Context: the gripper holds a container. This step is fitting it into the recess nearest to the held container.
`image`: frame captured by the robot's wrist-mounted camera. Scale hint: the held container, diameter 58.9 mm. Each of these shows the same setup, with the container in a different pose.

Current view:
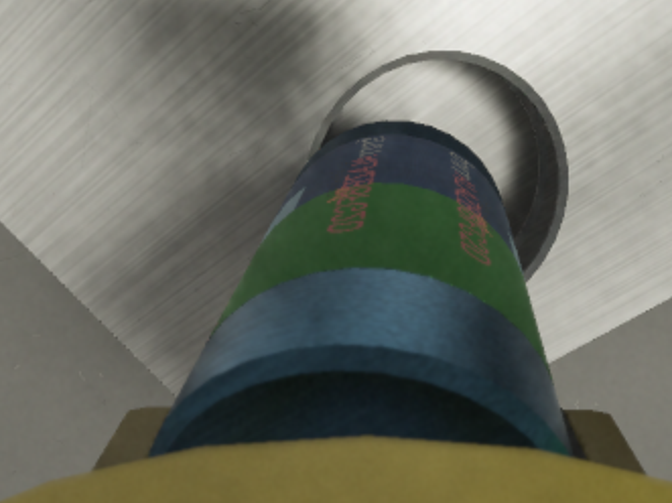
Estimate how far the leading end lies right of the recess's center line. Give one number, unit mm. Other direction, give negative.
-12.4

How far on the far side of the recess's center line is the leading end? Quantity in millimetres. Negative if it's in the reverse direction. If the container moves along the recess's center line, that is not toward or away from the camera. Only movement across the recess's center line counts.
4.1
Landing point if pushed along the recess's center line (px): (392, 230)

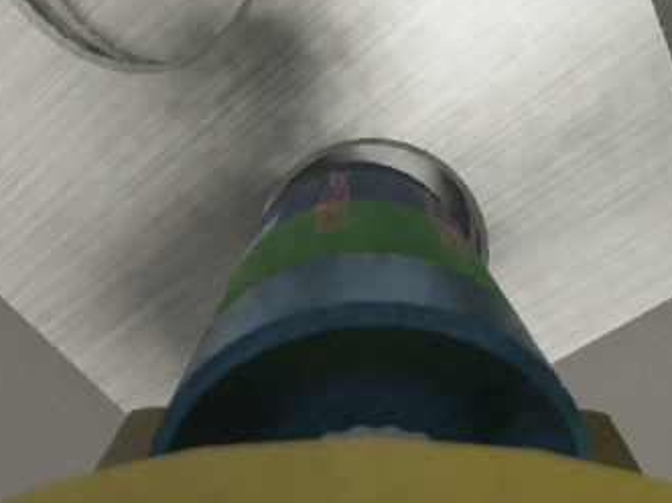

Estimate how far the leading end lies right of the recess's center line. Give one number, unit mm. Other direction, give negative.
-4.0

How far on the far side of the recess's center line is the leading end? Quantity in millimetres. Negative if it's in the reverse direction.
-3.4
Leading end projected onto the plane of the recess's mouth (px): (358, 254)

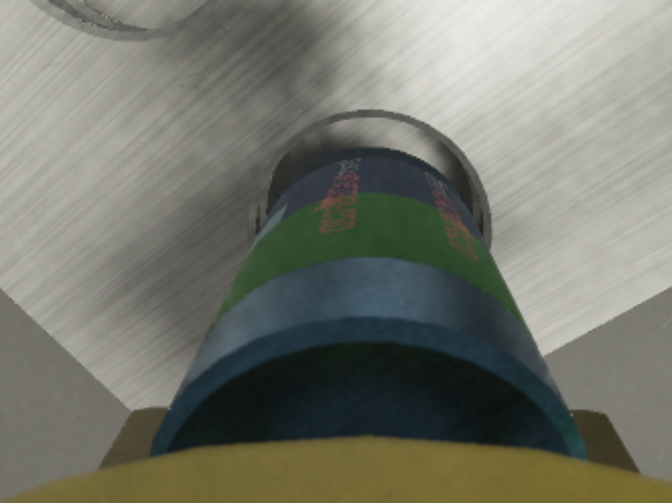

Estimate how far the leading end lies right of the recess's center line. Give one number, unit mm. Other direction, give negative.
0.0

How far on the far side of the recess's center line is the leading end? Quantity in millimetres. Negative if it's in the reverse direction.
0.0
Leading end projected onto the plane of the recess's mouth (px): (369, 245)

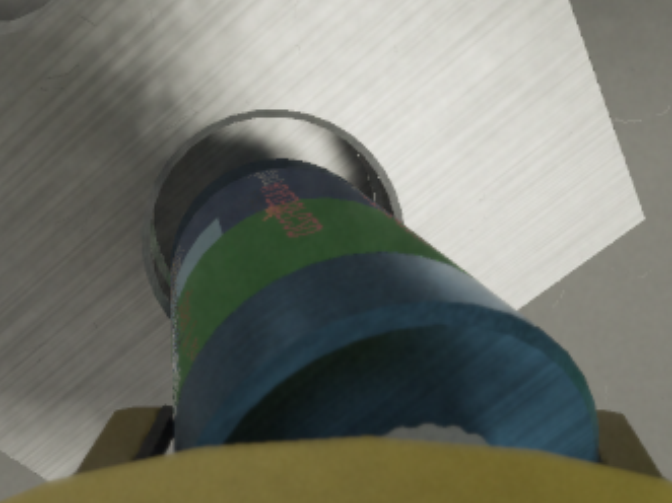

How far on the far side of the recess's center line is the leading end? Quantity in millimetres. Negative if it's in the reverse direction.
4.0
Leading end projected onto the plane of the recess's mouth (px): (281, 269)

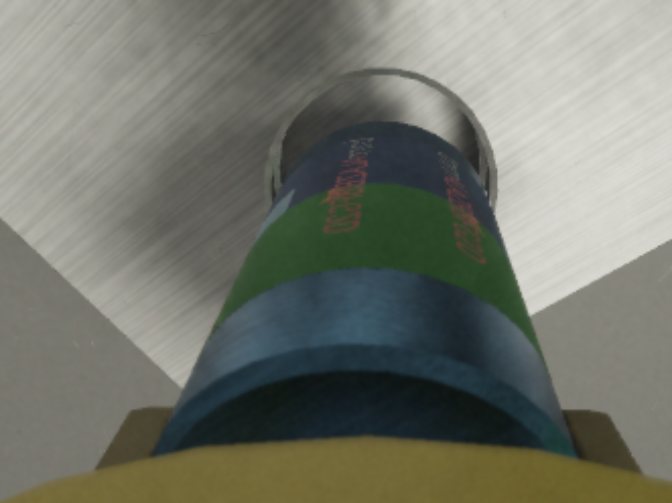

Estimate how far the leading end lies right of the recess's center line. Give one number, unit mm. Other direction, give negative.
0.0

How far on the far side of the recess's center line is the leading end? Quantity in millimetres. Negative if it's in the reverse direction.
0.2
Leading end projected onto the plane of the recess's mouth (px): (380, 201)

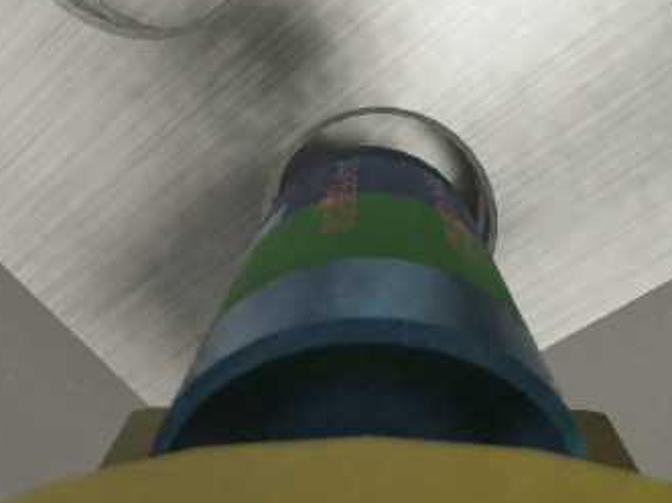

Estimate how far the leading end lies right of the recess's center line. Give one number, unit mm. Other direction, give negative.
-3.0

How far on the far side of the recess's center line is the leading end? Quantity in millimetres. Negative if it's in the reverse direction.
-0.1
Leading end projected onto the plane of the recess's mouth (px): (368, 238)

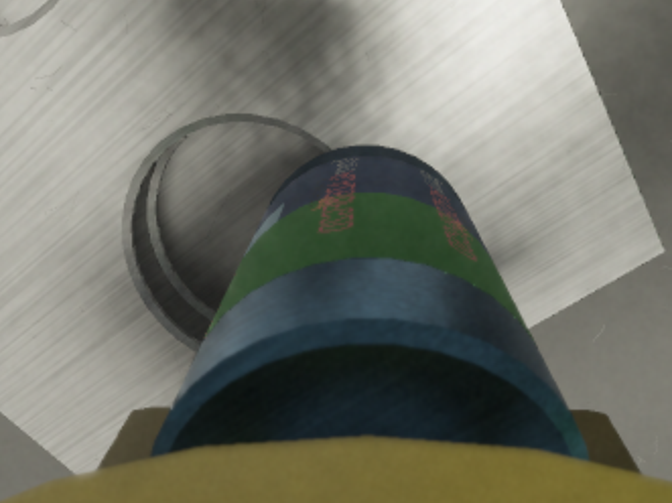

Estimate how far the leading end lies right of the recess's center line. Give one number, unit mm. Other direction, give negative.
29.9
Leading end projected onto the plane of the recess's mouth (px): (365, 258)

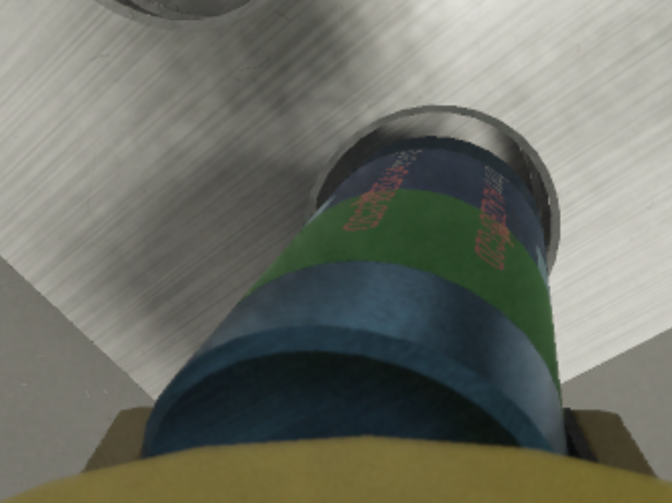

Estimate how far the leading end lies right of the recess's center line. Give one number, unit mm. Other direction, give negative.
0.0

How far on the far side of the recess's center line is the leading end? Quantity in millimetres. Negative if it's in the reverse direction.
-0.7
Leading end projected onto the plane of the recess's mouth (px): (429, 245)
